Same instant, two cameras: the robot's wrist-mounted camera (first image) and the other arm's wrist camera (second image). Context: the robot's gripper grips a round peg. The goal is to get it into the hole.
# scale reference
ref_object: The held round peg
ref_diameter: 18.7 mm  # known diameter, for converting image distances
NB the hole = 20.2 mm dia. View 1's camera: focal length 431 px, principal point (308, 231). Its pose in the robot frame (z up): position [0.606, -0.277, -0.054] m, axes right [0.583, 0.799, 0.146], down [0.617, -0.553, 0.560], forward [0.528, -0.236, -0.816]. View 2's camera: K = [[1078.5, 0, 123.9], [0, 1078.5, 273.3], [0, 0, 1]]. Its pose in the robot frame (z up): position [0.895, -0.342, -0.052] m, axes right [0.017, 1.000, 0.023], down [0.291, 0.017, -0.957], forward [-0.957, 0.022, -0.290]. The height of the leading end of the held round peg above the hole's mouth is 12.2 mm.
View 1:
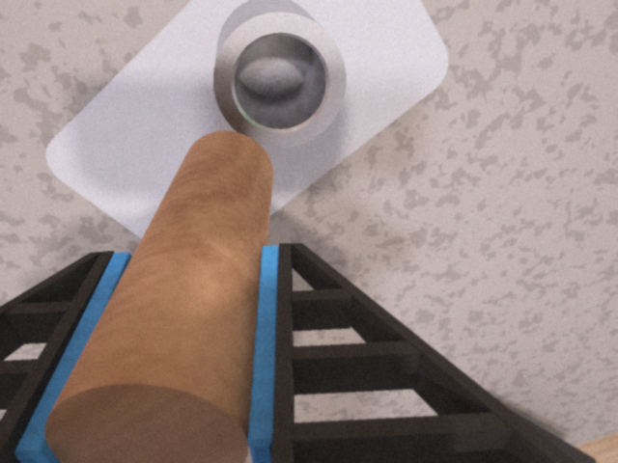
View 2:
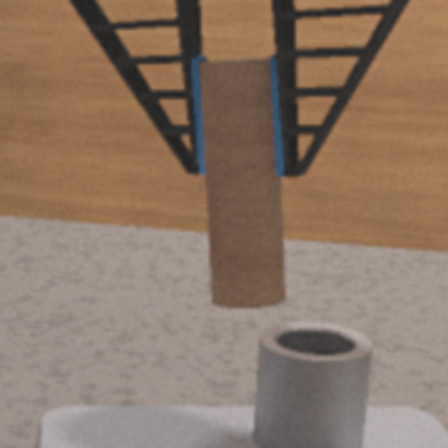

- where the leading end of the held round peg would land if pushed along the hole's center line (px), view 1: (229, 150)
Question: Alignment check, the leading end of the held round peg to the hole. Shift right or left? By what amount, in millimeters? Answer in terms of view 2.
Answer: right, 17.6 mm
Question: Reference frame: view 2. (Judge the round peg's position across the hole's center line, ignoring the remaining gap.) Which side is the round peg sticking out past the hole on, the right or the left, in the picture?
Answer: left
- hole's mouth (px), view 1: (281, 85)
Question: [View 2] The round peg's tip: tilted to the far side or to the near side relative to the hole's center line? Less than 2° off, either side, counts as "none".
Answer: near side
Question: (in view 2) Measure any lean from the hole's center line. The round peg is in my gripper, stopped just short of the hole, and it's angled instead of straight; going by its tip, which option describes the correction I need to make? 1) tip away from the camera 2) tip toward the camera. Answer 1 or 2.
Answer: 1
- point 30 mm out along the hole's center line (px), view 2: (324, 228)
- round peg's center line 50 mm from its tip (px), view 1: (173, 365)
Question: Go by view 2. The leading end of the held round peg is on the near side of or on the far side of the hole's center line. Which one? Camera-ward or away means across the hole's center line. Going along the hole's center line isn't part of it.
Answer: near side
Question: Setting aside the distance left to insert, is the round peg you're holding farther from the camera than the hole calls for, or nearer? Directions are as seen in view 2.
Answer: Nearer
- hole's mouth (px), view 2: (315, 340)
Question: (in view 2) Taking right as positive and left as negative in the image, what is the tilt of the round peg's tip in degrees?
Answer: 6°
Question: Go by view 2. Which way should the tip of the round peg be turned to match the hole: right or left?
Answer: Left
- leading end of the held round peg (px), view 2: (248, 299)
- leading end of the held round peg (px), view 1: (229, 173)
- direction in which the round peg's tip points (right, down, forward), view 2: [0.06, 0.98, 0.21]
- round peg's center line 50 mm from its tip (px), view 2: (240, 99)
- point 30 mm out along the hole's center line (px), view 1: (298, 138)
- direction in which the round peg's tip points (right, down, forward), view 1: [-0.03, -0.55, 0.83]
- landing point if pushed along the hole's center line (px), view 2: (245, 345)
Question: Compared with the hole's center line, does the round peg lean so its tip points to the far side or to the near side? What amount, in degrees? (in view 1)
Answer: far side, 1°
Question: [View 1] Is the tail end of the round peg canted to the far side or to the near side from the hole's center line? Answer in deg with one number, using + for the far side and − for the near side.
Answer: -1
